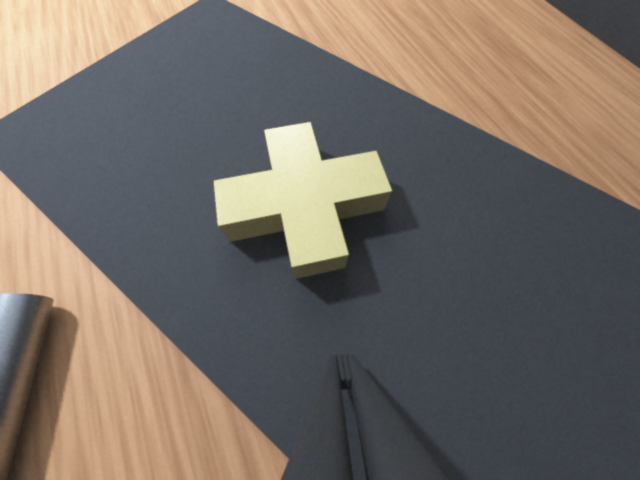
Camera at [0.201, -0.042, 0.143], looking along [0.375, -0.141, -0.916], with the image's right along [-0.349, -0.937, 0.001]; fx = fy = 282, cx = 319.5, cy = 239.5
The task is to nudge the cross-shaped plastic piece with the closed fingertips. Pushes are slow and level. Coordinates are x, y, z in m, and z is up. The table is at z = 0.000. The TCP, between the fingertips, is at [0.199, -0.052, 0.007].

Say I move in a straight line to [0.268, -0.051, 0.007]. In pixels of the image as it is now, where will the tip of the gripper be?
[292, 229]

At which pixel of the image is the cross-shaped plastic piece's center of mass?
[303, 196]

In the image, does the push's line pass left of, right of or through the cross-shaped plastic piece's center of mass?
Left of it

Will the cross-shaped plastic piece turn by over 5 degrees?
Yes.

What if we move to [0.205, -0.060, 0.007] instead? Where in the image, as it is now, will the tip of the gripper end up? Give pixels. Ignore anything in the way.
[353, 338]

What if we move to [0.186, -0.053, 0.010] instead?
[356, 390]

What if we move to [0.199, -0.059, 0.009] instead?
[356, 353]

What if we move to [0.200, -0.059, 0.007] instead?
[355, 351]

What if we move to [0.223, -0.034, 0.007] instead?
[287, 321]
